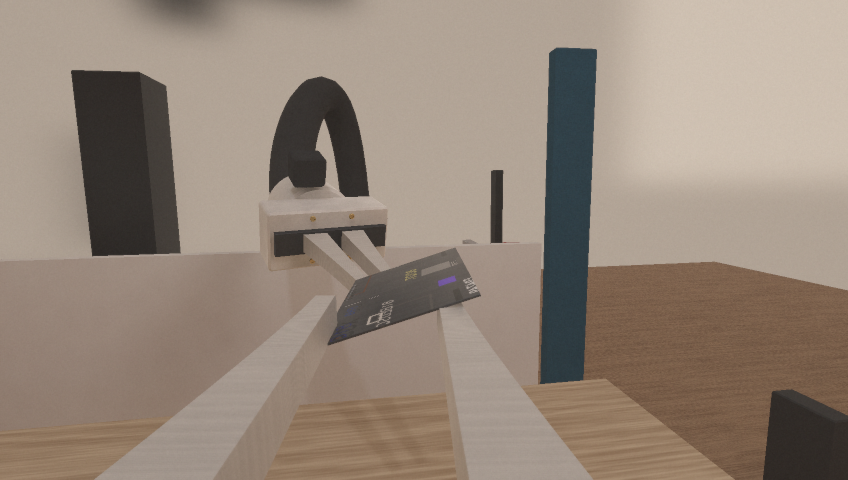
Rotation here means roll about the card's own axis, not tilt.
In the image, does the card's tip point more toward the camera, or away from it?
away
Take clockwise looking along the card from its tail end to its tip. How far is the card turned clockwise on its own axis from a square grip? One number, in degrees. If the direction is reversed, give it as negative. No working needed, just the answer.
-18
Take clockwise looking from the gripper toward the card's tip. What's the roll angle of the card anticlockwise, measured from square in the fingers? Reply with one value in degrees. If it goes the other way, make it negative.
18
